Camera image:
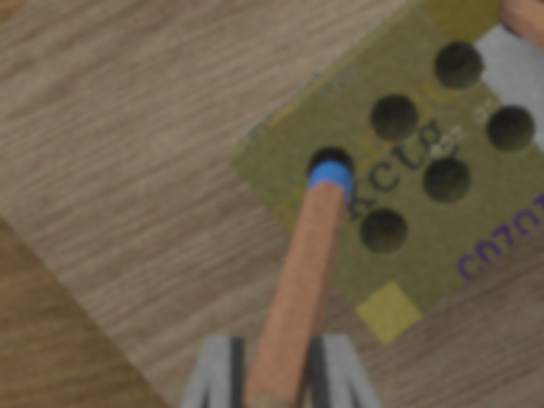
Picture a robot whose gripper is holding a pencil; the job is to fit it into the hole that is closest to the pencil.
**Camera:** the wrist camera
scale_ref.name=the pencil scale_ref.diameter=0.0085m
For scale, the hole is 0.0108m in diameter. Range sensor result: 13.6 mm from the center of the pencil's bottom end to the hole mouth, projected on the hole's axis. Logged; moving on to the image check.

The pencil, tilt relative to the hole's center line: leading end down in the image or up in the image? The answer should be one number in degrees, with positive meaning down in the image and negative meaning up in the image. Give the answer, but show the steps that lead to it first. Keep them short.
Leading end at [331, 180]
50 mm back along its center line: [308, 269]
If it were straight, that would be at [330, 241]
The difference has a component of 29.1 px down in the image
At about 5.57 px/mm, that's 29.1 / 5.57 = 5.2 mm
Its rear end leans asin(5.2 / 50) = 6° that way, so its leading end points up in the image
=> -6
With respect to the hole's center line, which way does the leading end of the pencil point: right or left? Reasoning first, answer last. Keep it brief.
Leading end at [331, 180]
50 mm back along its center line: [308, 269]
If it were straight, that would be at [330, 241]
The difference has a component of 21.9 px left
At about 5.75 px/mm, that's 21.9 / 5.75 = 3.8 mm
Its rear end leans asin(3.8 / 50) = 4° that way, so its leading end points right
=> right
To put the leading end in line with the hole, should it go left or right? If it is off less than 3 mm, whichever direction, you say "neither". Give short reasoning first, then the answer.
Leading end at [331, 180], hole at [331, 171]
Gap along the axis ≈ 13.6 mm
Pushed straight in, it lands at [332, 167]
Its miss has a component of 0.1 px right
Scale that way ≈ 4.53 px/mm
Offset = 0.1 / 4.53 = 0.0 mm
=> neither
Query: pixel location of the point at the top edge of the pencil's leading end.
[331, 166]
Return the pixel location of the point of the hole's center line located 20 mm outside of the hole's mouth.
[331, 191]
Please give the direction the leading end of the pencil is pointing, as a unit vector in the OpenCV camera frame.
[0.13, -0.25, 0.96]
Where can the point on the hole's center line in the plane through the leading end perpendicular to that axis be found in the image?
[331, 184]
